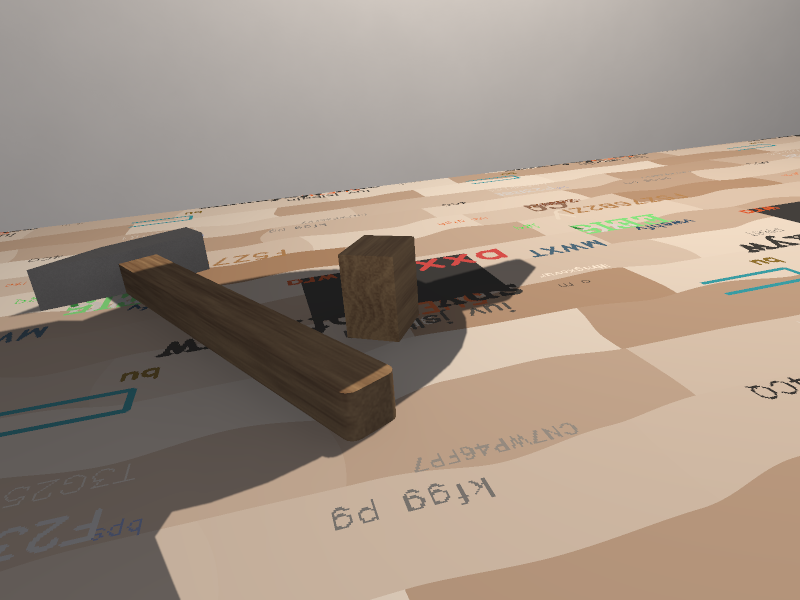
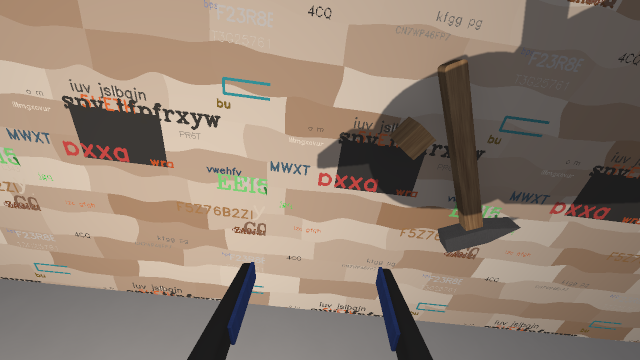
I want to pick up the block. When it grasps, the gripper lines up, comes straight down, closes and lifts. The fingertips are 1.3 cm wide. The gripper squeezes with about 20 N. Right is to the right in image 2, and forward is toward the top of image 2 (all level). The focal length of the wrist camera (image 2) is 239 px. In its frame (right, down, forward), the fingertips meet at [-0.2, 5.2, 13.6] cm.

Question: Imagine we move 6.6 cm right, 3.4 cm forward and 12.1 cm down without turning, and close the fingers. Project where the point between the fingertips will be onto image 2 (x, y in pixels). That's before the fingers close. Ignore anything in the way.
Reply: [388, 147]

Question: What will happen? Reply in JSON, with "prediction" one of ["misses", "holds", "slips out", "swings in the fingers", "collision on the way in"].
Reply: {"prediction": "slips out"}

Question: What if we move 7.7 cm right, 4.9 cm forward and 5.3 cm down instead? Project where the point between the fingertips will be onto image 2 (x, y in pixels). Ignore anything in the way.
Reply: [432, 159]

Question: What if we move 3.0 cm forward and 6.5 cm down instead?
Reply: [318, 175]

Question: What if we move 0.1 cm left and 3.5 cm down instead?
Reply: [316, 233]

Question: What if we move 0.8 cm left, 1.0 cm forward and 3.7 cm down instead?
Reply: [306, 219]

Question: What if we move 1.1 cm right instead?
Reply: [335, 272]

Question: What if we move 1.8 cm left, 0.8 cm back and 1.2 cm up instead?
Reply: [283, 299]

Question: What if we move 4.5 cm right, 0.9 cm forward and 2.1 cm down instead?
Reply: [389, 236]
